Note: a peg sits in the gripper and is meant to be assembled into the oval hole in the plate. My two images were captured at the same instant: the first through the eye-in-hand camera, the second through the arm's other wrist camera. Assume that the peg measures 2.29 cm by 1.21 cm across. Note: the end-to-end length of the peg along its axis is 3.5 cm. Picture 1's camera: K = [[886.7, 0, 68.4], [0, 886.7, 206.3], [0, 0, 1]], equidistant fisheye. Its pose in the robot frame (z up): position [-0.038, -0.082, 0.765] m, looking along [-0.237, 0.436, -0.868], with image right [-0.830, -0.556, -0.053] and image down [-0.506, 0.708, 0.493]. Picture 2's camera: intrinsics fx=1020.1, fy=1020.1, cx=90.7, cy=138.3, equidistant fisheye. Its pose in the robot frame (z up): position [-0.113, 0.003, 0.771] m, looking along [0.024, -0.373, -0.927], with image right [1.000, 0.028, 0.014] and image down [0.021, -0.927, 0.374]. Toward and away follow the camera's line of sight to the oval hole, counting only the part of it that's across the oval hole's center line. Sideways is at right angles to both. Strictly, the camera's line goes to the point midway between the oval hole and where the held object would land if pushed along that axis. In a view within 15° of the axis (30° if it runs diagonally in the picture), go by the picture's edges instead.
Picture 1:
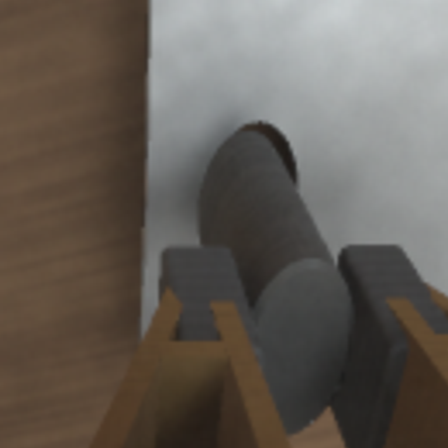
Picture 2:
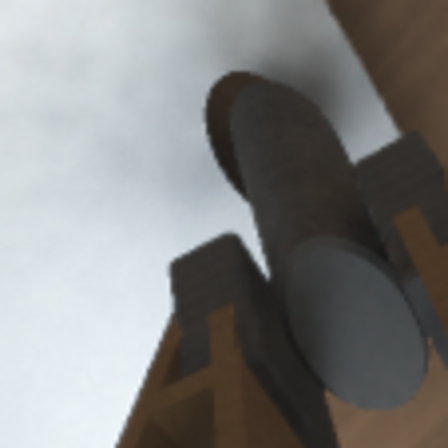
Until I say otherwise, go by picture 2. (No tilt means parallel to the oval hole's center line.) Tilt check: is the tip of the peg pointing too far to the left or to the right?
right

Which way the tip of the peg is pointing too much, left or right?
It points too much to the right.

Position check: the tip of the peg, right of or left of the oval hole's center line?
Right

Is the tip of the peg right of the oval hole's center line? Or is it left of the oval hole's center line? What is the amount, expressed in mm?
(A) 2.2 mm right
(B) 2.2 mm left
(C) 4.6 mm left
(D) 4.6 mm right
A

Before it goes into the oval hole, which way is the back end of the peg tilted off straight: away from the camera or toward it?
The back end is tilted 4° away from the camera.

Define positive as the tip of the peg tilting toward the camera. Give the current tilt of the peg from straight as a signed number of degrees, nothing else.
4
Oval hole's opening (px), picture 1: (253, 197)
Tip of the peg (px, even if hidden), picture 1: (240, 206)
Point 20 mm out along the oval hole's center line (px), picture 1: (273, 277)
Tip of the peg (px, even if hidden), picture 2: (292, 156)
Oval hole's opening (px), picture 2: (270, 152)
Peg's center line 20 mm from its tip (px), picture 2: (325, 245)
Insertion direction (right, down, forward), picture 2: [-0.01, -0.37, 0.93]
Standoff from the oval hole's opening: 3.3 mm
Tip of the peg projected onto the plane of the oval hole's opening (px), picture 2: (287, 145)
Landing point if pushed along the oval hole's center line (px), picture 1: (237, 194)
